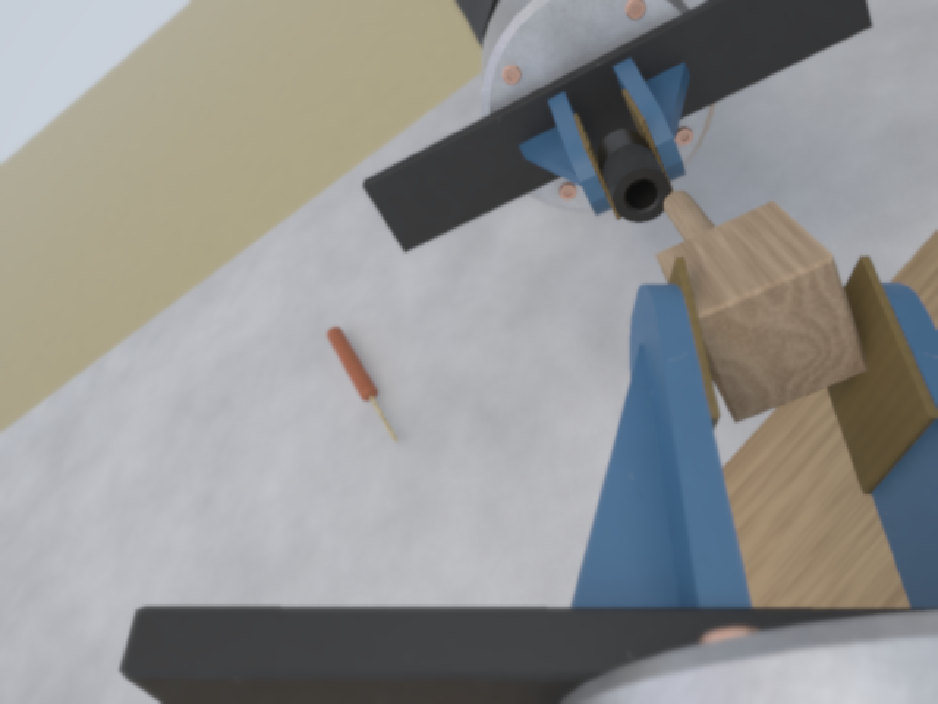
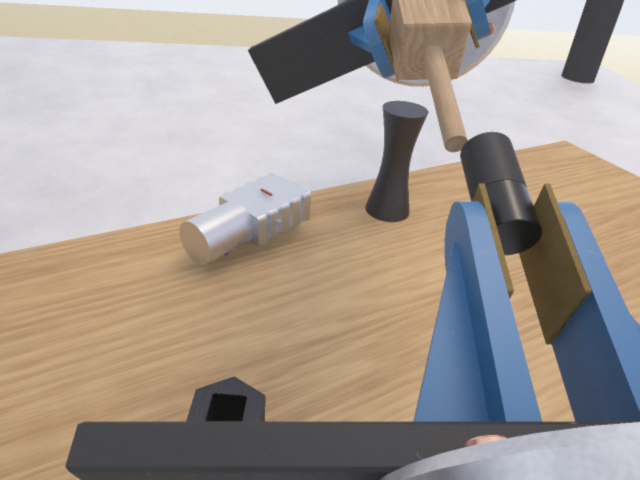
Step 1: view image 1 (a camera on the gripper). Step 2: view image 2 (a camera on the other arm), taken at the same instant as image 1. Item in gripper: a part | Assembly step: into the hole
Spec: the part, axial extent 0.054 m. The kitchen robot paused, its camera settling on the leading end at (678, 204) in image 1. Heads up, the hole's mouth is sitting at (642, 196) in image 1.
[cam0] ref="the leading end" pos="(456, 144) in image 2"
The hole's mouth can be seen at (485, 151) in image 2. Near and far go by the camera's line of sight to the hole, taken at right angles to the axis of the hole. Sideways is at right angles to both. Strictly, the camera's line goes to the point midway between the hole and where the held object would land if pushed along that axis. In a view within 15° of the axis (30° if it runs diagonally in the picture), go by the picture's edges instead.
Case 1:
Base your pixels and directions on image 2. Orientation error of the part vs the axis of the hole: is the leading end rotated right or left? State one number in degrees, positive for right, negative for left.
+0.6

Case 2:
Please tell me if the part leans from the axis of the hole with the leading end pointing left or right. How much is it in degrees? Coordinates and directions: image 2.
0.6° right

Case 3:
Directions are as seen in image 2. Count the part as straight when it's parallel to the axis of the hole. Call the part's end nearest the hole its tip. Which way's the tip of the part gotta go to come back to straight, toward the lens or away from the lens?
Toward

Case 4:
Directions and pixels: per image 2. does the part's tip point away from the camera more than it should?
yes
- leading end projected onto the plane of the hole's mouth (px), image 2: (459, 159)

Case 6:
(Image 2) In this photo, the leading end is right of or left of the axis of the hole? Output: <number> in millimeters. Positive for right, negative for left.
-5.6
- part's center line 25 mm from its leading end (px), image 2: (437, 73)

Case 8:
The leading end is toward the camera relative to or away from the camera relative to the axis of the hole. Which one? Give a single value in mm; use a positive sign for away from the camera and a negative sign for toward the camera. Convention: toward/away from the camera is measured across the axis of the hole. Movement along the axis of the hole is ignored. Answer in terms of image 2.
0.0
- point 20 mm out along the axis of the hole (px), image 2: (469, 95)
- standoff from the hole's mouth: 4.9 mm
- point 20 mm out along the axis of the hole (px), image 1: (663, 241)
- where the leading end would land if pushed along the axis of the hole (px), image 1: (672, 194)
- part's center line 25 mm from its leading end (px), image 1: (715, 255)

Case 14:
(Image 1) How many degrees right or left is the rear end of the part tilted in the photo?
2.4° right.

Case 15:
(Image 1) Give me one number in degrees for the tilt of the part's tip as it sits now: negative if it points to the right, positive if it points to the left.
+2.4°

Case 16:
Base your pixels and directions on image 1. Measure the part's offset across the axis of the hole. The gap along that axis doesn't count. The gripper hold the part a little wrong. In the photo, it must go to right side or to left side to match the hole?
Left side
